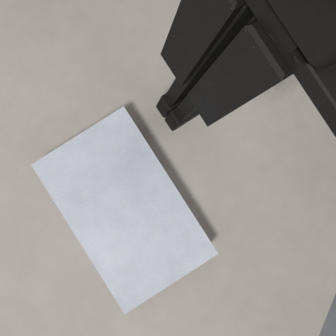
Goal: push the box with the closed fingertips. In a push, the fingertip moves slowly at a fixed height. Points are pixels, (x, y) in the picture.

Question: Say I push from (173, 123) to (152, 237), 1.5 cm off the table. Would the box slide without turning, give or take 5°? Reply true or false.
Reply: false
